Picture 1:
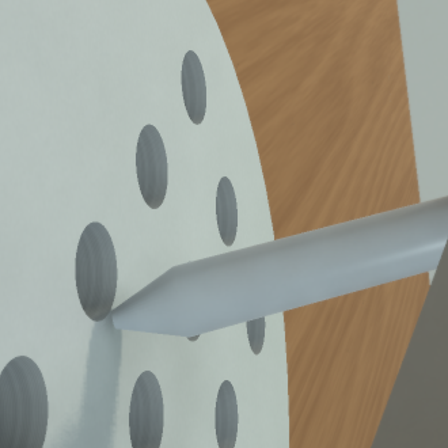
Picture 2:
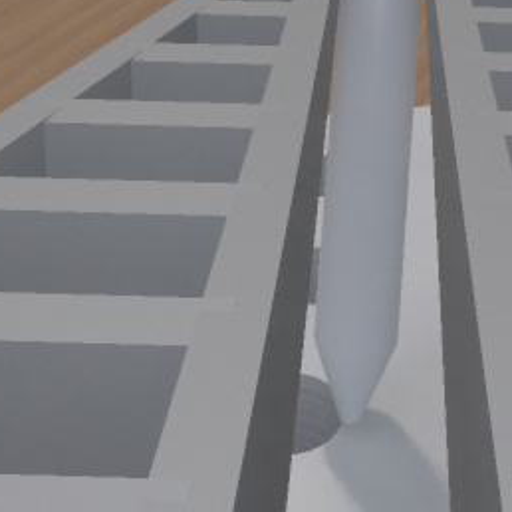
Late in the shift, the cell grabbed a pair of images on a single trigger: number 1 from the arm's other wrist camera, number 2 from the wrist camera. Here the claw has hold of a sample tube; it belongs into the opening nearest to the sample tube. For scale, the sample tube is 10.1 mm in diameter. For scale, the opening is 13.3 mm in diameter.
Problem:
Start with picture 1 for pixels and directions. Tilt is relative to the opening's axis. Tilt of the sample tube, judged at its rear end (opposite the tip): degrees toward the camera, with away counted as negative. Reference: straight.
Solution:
-17°
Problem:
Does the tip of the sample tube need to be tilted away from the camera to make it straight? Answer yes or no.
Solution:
yes
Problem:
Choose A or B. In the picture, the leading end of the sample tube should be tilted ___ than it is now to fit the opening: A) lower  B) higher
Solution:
B
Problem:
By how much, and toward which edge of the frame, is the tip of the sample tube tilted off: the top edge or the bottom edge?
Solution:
10° toward the bottom edge
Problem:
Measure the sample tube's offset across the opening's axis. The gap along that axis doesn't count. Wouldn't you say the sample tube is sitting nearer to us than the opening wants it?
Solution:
No
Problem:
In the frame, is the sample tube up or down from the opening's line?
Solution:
It's down from the line in the frame.
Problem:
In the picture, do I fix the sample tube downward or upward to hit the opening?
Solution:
Fix it upward in the picture.
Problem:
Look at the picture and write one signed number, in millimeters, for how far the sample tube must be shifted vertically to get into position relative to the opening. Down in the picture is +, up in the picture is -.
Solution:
-6.7 mm
